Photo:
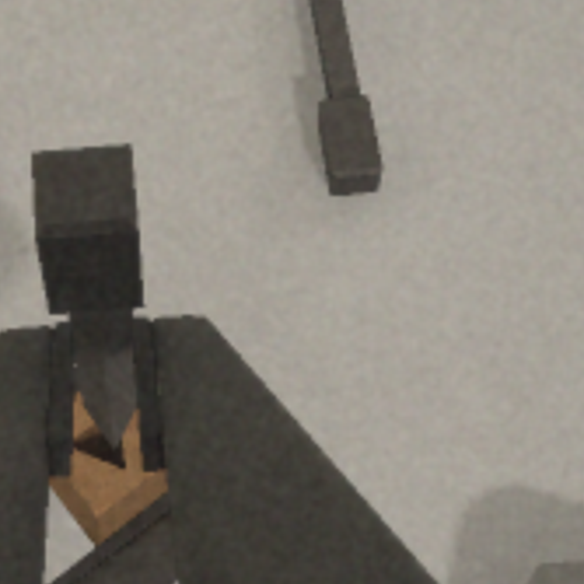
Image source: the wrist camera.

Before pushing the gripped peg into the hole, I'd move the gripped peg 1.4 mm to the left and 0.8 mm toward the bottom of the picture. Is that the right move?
No. Tilt the gripped peg's rear end 7° toward the bottom of the picture, pivoting on its tip. Roll it 34° anticlockwise, as seen from its rear end. Then make that move, and push it straight in.

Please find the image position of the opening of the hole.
(103, 440)

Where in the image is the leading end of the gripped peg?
(112, 419)

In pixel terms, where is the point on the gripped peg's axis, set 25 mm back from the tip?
(102, 336)

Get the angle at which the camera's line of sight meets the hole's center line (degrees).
15°

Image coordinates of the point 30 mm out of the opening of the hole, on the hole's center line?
(97, 375)

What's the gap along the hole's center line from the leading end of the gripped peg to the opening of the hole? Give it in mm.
Can't tell exactly when looking along the axis: about 1 to 23 mm. A side view would help.

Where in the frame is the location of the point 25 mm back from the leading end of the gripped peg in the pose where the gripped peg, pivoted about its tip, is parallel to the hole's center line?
(108, 362)

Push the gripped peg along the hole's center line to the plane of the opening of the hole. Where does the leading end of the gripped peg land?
(113, 434)
